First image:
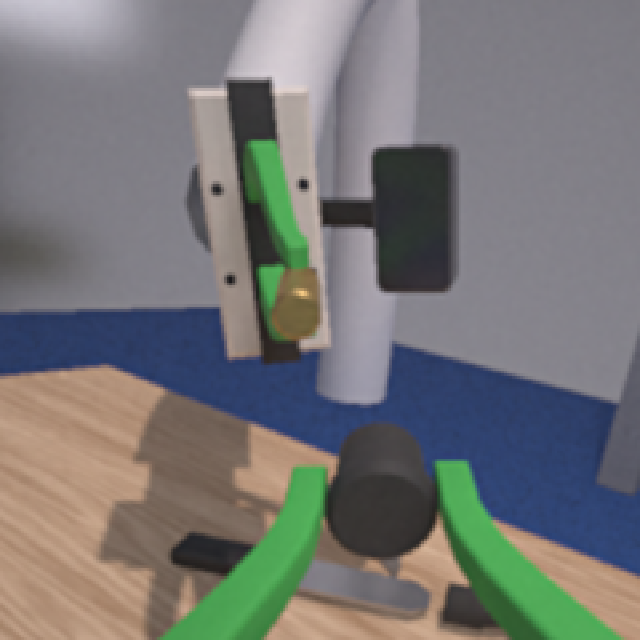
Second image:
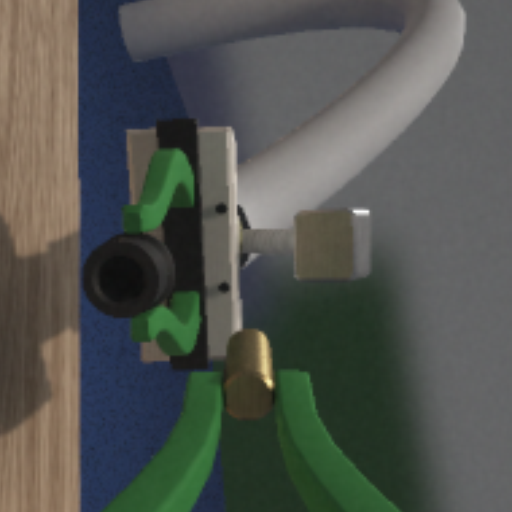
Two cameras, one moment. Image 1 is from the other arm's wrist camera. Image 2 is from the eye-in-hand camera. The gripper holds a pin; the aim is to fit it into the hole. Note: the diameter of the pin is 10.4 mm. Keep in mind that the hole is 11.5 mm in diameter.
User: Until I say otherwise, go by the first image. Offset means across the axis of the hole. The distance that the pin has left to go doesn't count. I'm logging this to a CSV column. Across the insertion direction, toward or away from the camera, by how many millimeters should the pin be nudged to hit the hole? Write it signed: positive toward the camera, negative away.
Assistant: -27.4
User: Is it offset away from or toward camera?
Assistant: Toward
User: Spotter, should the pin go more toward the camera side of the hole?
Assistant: No
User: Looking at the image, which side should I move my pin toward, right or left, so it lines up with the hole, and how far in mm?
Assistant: Right, 21.6 mm
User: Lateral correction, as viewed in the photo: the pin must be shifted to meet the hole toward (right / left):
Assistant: Right
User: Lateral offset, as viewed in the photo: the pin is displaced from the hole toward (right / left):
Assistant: Left
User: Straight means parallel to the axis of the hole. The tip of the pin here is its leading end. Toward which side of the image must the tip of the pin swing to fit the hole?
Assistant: Left
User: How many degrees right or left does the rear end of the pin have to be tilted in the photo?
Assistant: 4° right.
